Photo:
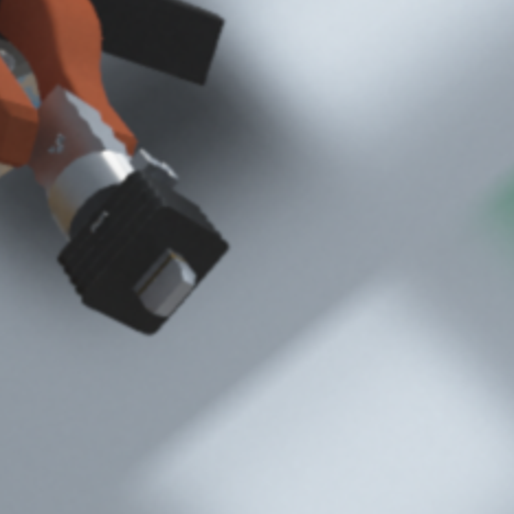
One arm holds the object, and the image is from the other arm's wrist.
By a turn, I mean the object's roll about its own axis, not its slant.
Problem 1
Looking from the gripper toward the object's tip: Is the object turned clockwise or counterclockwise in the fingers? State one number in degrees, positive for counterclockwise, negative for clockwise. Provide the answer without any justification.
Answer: 20

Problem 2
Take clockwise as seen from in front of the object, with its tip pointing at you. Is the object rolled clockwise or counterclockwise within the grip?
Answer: clockwise

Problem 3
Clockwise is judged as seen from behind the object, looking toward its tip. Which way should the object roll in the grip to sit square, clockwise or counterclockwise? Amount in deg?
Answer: 20° clockwise
